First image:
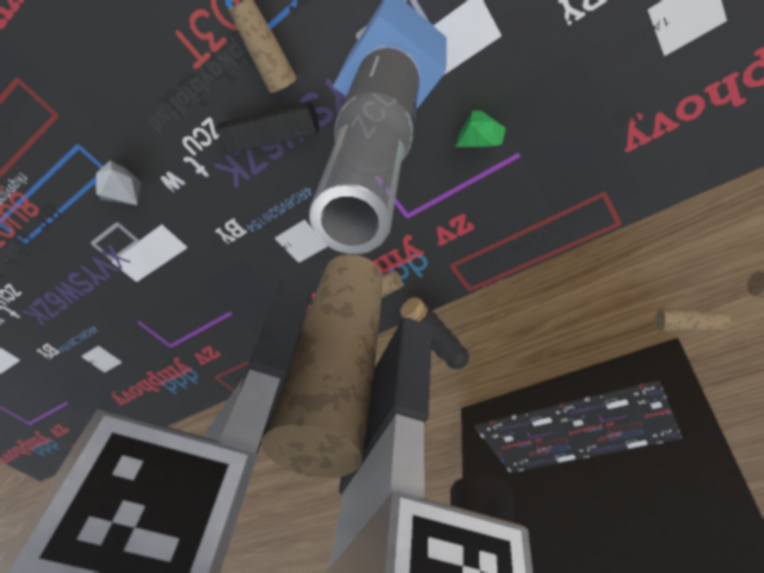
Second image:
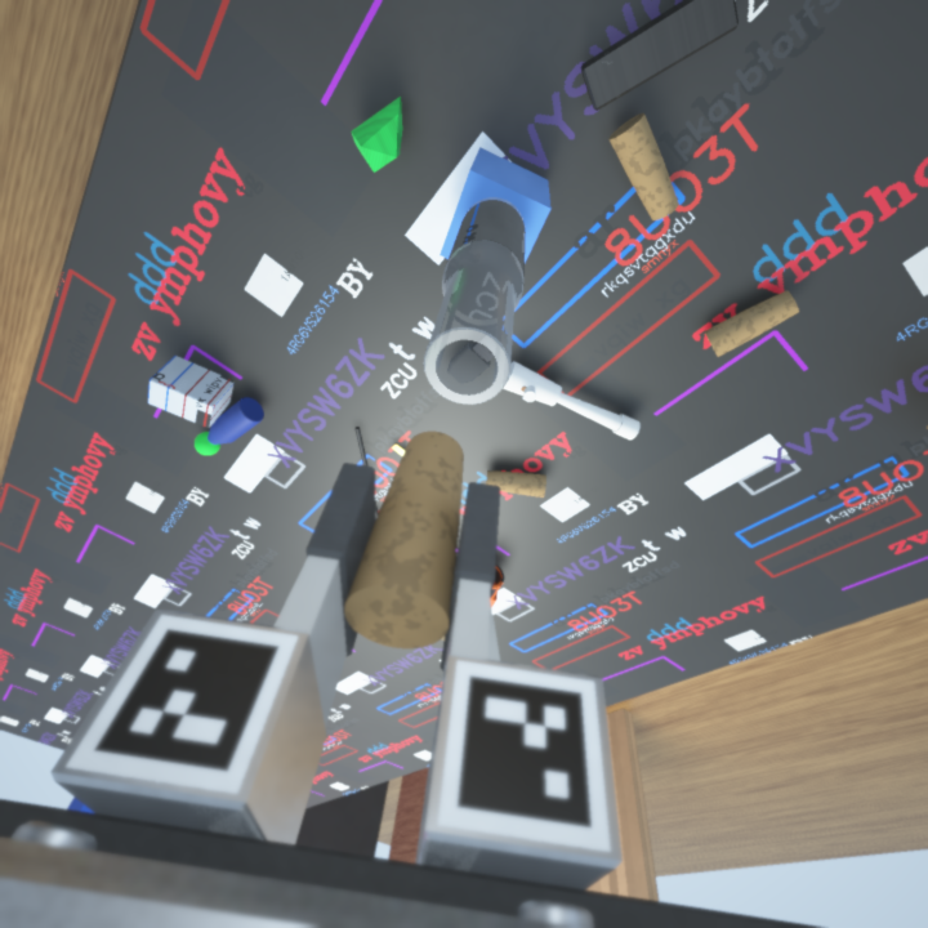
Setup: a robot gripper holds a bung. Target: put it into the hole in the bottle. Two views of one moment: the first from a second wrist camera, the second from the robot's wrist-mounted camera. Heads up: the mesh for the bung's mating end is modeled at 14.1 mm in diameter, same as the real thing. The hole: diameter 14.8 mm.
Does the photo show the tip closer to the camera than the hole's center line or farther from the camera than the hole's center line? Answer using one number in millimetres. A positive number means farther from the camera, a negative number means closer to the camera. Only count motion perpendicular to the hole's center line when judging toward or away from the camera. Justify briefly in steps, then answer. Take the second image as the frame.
The second image: tip at (434, 455), hole at (466, 368)
The first image: tip at (353, 277), hole at (349, 221)
Let g be the gap along the axis, d the offset away from the second image's camera, and s the offset to the right in the second image
s ≈ -2.9 mm
In the second image it looks 18.1 mm out along the axis: 0.51 g + 0.86 d + 0.02 s = 18.1
In the first image it looks 10.5 mm out along the axis: 0.57 g - 0.81 d - 0.13 s = 10.5
Solving: g = 25.9 mm, d = 5.7 mm
So: 5.7

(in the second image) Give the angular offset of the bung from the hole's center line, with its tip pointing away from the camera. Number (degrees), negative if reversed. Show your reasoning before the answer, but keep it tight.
If it were straight, the bung would be seen about 41° from end-on
It's seen about 38° from end-on
Its rear end leans 41 - 38 = 3° closer to the camera, so its tip points farther from the camera
So: 3

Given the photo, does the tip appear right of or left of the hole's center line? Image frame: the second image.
left

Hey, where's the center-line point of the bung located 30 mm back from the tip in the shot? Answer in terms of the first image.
(323, 402)

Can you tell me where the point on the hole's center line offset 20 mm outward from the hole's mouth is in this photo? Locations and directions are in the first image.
(335, 272)

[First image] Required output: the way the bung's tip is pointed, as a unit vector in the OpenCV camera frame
[0.12, -0.68, 0.72]

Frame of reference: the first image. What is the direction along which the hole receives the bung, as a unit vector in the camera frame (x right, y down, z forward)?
[0.10, -0.65, 0.75]

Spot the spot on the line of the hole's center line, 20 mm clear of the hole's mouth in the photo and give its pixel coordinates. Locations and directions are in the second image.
(456, 418)

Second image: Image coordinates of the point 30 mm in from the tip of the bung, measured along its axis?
(407, 571)

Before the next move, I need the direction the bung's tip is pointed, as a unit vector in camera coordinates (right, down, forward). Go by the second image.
[0.09, -0.61, 0.78]

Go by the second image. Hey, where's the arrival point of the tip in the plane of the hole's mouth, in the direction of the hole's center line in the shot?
(450, 386)

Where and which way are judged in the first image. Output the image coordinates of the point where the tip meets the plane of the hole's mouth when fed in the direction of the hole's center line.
(369, 208)

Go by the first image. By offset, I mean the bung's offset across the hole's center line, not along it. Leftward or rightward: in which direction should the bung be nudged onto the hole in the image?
Leftward

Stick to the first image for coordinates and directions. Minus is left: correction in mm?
-3.9 mm
